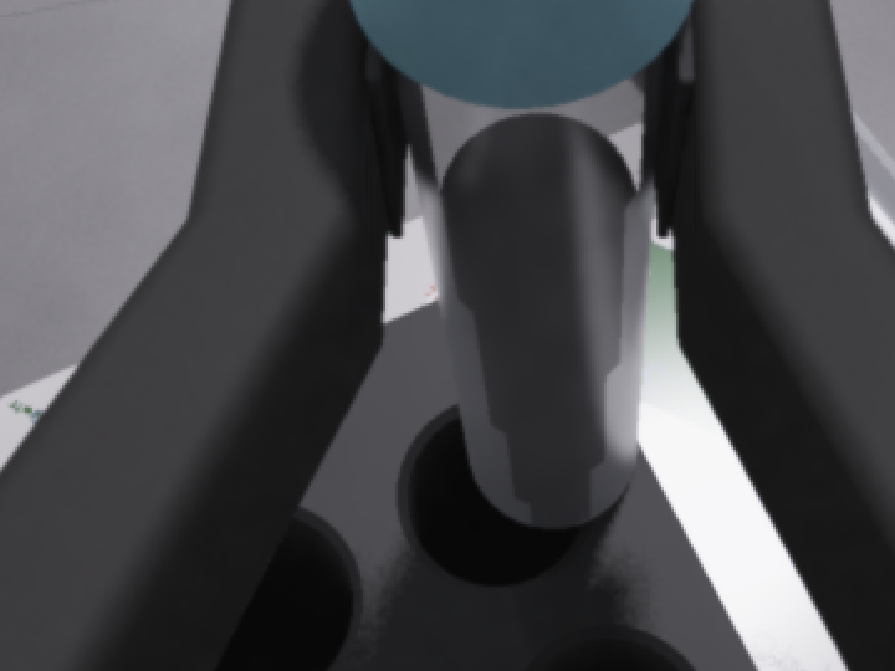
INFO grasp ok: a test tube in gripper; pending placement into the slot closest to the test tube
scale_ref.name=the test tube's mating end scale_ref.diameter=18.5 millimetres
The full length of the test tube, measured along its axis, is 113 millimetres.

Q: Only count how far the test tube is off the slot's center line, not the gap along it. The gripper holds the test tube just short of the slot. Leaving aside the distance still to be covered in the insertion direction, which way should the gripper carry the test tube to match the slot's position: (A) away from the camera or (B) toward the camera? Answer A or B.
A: B

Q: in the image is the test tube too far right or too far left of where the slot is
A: too far right

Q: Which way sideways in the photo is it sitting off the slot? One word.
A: right

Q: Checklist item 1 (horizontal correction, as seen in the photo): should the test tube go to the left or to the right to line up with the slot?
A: Left

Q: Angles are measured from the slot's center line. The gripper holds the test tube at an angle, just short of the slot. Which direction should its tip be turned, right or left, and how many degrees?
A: Left, 2 degrees

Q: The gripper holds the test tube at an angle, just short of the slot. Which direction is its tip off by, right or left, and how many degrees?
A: Right, 2 degrees
